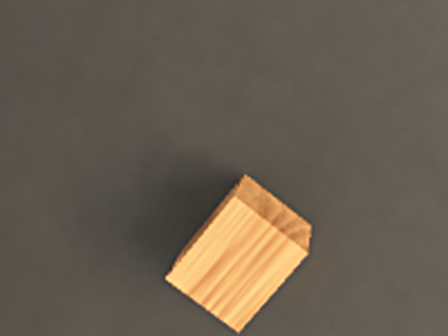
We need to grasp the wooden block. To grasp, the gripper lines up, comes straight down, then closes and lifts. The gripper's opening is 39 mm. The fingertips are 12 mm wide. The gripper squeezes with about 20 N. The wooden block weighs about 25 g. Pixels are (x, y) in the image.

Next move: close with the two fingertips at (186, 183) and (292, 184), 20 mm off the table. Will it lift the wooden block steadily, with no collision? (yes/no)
no
